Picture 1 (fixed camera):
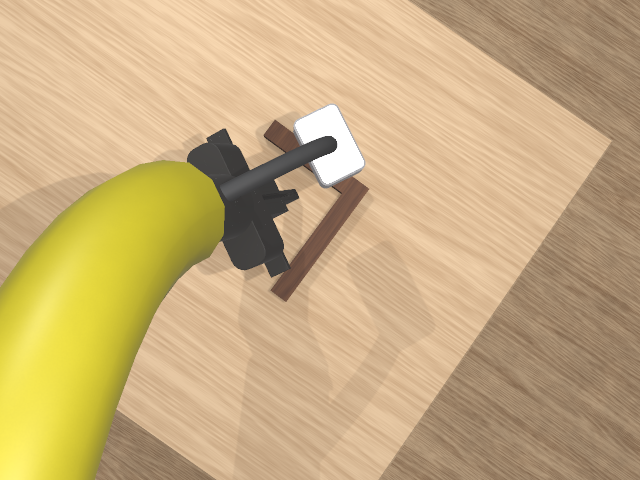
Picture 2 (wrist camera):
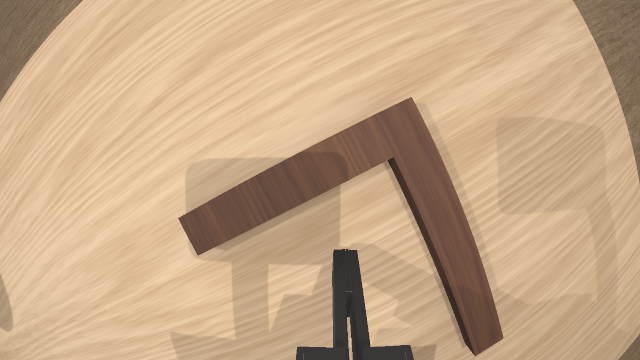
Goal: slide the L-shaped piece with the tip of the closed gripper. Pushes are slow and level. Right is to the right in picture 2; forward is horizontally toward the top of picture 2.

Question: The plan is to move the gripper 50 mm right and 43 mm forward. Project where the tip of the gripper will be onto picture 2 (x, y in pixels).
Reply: (452, 164)

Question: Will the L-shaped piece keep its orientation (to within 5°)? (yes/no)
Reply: yes

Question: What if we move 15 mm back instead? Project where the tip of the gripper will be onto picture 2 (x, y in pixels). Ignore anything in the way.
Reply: (342, 291)

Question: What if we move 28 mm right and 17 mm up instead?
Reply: (417, 273)

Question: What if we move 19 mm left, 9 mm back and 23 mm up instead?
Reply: (296, 302)

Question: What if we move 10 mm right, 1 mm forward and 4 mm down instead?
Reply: (366, 255)

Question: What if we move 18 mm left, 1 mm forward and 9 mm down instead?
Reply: (305, 253)
